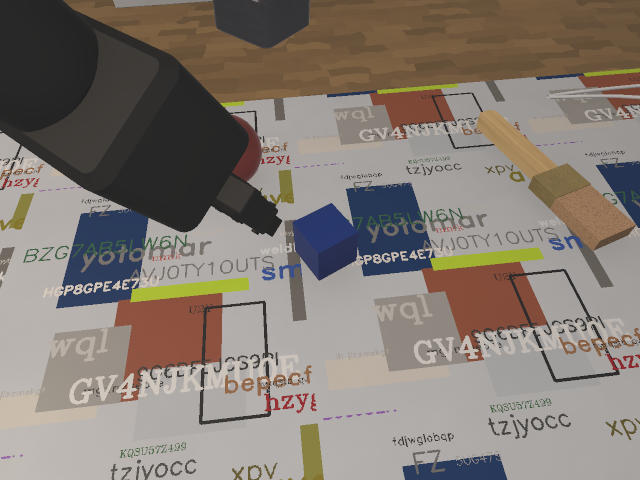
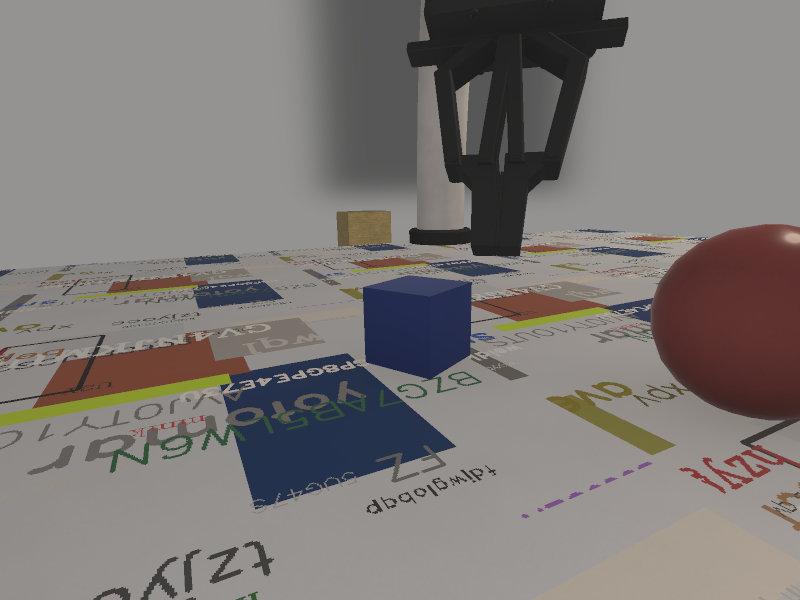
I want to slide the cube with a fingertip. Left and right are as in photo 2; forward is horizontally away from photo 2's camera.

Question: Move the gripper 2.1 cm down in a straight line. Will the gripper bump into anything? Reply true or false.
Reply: false
